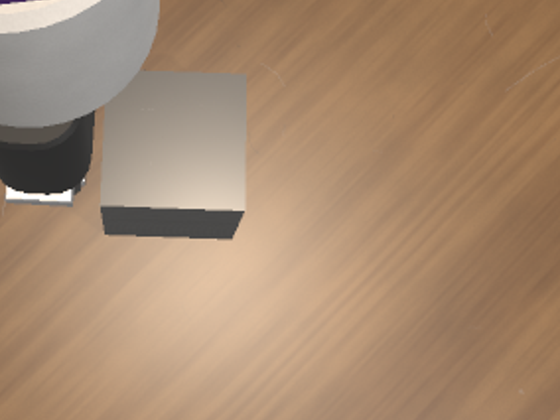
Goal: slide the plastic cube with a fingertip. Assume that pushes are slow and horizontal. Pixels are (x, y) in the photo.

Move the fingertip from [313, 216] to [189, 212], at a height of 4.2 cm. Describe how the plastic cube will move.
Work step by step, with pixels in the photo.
In the photo, it goes mostly left.
The center of mass is at [172, 158]. Projected to the push's height, it's at [173, 149].
The push's line passes below the center of mass.
Pushing left, below the center of mass, turns it clockwise.
Answer: It slides, and turns clockwise by about 25° (seen from above).
